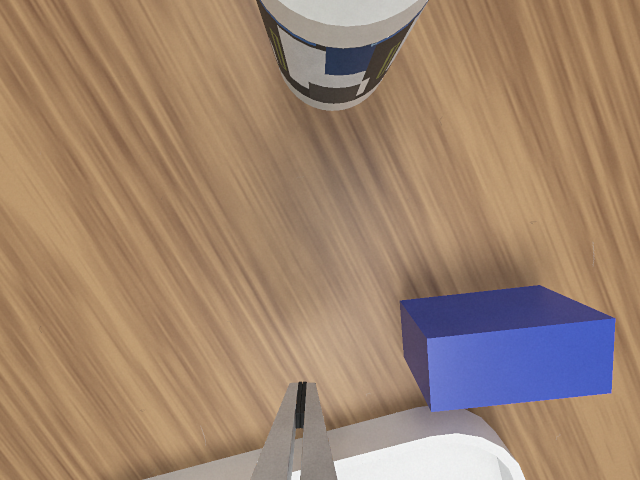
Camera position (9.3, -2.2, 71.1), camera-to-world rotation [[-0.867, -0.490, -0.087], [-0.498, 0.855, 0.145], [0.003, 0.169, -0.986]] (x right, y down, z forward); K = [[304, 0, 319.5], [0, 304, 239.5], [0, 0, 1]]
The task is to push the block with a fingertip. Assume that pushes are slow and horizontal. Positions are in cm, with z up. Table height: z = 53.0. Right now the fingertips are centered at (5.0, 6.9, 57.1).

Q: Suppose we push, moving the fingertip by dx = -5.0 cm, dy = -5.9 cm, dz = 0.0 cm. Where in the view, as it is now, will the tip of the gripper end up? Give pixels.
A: (448, 340)

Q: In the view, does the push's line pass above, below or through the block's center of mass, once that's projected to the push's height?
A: Above it

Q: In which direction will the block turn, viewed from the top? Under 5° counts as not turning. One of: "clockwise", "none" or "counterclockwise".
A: clockwise
